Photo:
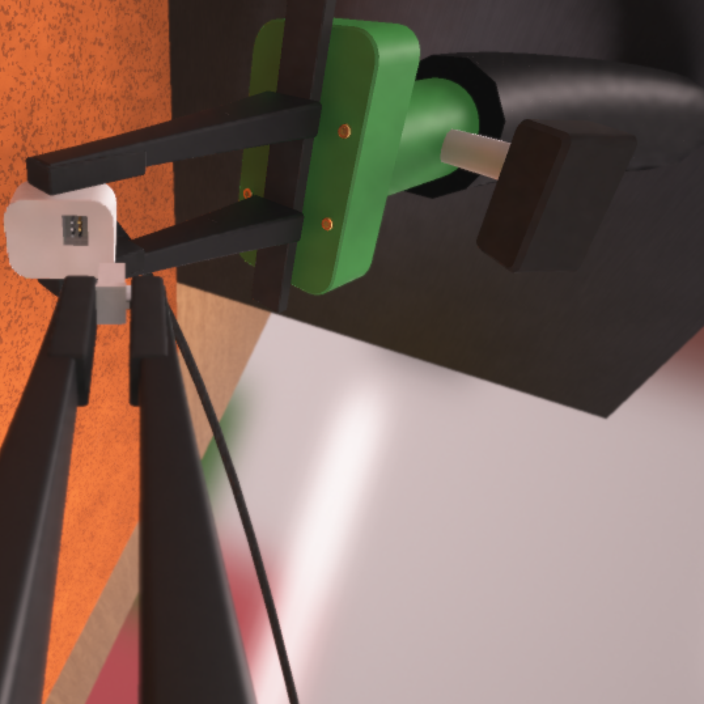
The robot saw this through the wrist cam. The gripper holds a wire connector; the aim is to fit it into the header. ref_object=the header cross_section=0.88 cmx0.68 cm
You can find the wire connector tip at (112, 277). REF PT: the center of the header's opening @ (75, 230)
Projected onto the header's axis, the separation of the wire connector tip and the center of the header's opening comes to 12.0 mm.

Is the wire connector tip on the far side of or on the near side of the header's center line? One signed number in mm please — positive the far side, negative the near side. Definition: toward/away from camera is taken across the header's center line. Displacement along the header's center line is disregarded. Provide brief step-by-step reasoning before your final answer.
Tip at (112, 277), header at (75, 230)
Gap along the axis ≈ 12.0 mm
Pushed straight in, it lands at (114, 257)
Its miss has a component of 20.1 px to the far side
Scale that way ≈ 3.33 px/mm
Offset = 20.1 / 3.33 = 6.0 mm
=> +6.0
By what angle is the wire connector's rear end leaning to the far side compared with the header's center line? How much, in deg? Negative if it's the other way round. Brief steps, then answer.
If it were straight, the wire connector would be seen about 28° from end-on
It's seen about 24° from end-on
Its rear end leans 28 - 24 = 4° to the near side, so its tip points to the far side
=> -4
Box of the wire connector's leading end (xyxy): [99, 262, 125, 292]
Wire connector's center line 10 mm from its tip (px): (111, 293)
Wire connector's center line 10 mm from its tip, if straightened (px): (111, 296)
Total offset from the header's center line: 13.0 mm
